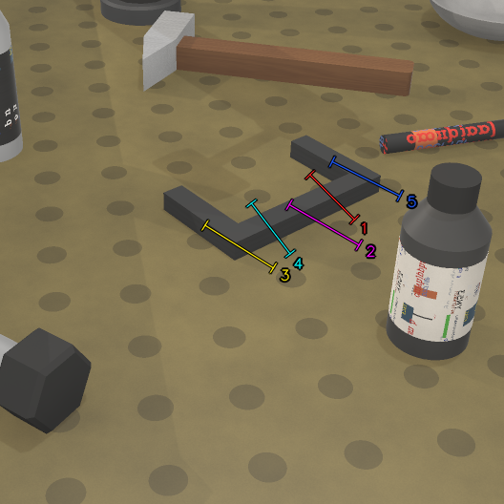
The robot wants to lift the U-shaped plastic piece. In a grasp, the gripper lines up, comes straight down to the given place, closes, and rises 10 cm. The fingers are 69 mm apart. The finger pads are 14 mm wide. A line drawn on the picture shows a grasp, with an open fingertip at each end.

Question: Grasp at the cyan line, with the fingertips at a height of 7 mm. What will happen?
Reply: It's held firmly, and lifts cleanly.
